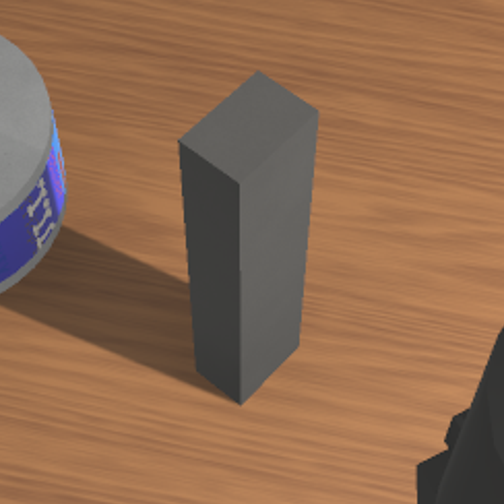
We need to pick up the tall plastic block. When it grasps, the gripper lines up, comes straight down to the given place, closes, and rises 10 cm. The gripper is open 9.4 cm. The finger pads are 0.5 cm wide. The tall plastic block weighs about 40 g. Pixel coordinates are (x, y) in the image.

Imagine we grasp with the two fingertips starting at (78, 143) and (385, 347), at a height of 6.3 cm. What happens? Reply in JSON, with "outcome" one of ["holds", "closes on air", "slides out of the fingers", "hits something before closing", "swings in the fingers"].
{"outcome": "holds"}
